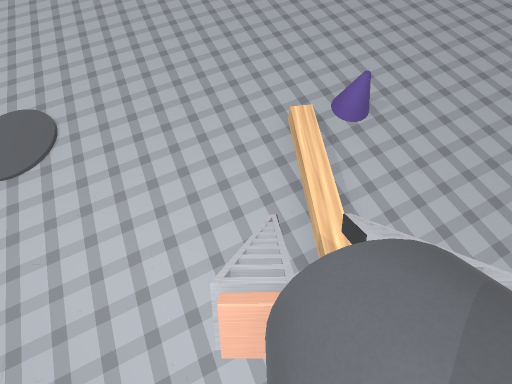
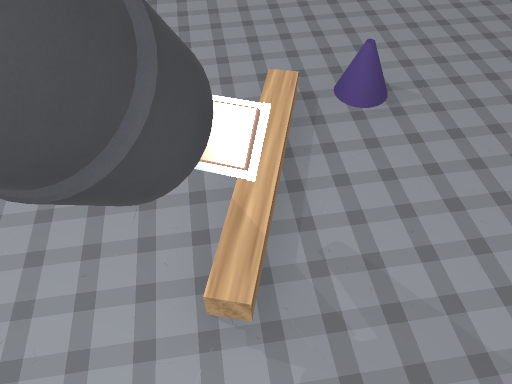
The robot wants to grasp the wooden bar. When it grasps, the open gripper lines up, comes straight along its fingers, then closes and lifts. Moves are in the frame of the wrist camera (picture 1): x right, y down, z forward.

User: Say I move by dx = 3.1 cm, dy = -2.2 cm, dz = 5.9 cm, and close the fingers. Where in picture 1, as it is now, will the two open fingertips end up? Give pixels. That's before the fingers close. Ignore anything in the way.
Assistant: [303, 192] and [350, 191]

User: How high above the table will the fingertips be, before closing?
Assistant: 1.4 cm

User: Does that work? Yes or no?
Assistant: Yes

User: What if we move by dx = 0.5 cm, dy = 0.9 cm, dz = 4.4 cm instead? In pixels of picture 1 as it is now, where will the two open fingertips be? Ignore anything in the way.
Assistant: [277, 226] and [328, 225]

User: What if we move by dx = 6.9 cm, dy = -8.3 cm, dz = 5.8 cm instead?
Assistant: [341, 129] and [388, 128]
